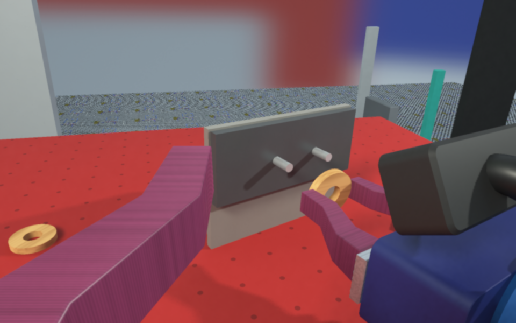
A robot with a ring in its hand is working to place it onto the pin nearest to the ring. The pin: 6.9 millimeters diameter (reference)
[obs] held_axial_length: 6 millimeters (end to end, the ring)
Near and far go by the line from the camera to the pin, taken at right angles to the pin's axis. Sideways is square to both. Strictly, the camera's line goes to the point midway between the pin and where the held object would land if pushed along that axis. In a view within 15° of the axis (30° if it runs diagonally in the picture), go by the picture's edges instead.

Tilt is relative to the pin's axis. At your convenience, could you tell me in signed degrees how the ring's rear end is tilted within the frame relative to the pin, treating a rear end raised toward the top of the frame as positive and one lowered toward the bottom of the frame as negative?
-6°
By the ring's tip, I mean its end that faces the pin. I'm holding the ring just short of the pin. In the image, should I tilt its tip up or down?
Down
